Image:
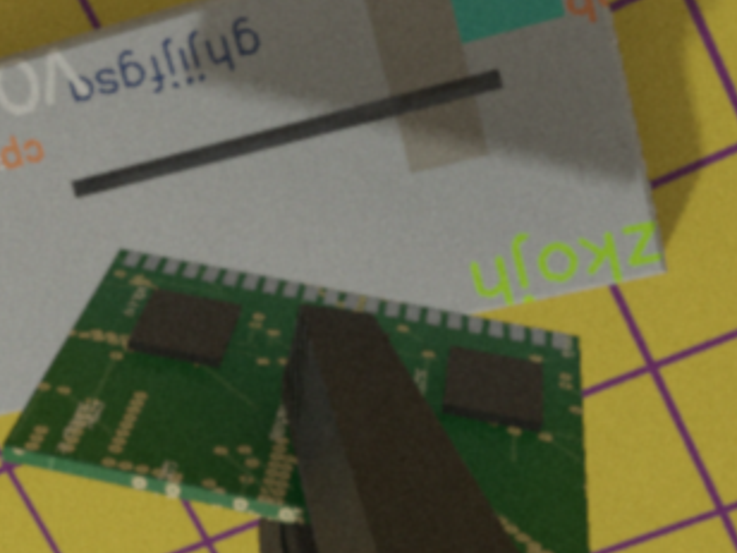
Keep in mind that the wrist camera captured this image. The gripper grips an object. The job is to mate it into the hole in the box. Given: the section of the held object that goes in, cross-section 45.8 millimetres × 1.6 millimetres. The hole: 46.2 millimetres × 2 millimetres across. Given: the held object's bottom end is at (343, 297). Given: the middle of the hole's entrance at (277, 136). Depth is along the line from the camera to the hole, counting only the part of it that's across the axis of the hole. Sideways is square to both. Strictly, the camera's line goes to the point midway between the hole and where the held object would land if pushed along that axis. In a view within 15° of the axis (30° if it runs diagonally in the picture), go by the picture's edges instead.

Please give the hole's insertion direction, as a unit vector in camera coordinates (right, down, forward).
[0.26, -0.35, 0.90]

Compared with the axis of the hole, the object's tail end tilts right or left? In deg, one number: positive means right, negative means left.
3

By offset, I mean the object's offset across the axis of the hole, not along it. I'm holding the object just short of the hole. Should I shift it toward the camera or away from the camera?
I should shift it toward the camera.

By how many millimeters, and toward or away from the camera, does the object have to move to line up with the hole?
8 mm toward the camera.

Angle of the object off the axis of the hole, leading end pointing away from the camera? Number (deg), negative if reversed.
-4

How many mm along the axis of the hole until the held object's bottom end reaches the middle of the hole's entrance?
11 mm

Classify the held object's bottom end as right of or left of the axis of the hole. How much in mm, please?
14 mm right

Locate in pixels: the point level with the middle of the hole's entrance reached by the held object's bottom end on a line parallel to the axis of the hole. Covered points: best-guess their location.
(356, 265)

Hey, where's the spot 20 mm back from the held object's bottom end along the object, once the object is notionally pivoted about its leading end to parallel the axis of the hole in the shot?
(315, 369)

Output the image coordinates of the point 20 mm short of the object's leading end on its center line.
(320, 387)

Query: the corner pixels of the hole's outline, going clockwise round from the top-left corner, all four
(70, 181), (498, 68), (503, 88), (75, 199)

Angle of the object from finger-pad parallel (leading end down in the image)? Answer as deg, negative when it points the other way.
-7

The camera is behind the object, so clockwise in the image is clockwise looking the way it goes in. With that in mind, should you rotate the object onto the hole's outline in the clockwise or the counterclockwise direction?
Rotate it in the counterclockwise direction.

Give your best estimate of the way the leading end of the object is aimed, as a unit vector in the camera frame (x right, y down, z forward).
[0.23, -0.44, 0.87]

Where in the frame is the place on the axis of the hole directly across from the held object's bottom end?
(259, 161)
